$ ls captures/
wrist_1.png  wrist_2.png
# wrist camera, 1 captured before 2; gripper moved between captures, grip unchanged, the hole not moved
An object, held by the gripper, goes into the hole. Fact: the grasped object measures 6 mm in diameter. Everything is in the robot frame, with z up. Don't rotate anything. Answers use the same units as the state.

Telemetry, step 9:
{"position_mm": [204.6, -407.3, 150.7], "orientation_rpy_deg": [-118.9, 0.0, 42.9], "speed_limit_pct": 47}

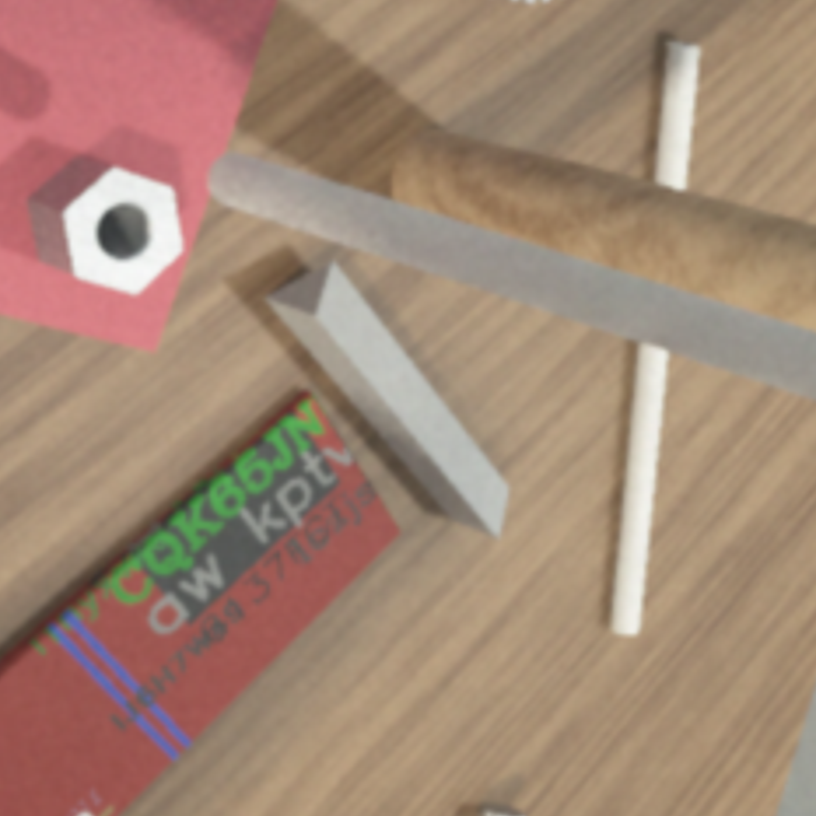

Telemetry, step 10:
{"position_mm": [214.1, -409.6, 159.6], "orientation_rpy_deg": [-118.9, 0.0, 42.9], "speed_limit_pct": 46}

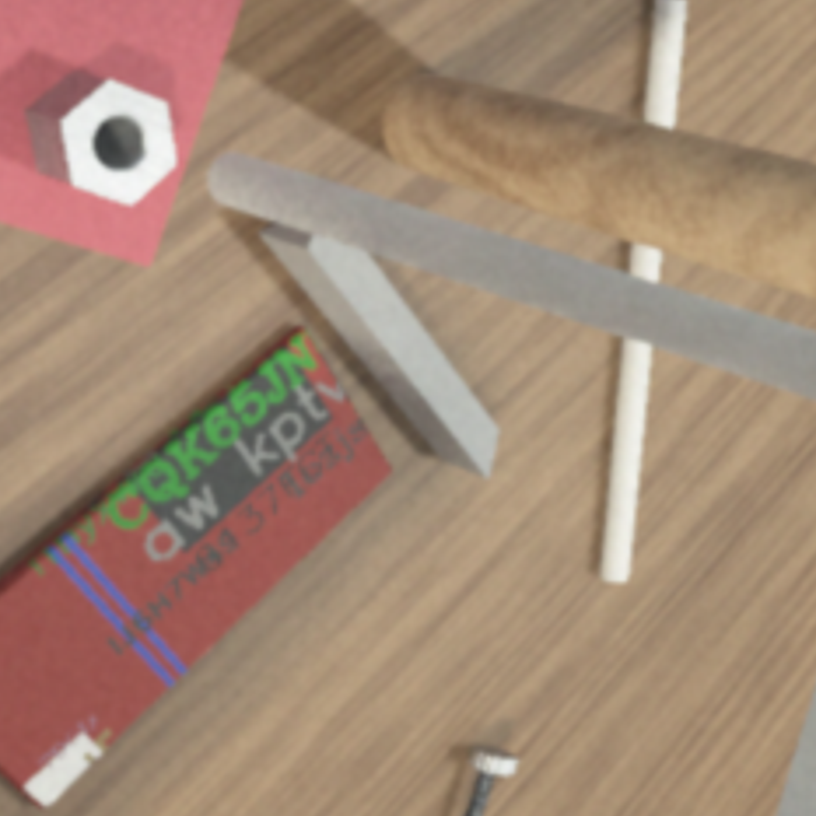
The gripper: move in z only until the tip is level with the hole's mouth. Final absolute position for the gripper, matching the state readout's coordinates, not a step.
[214.1, -409.6, 140.0]
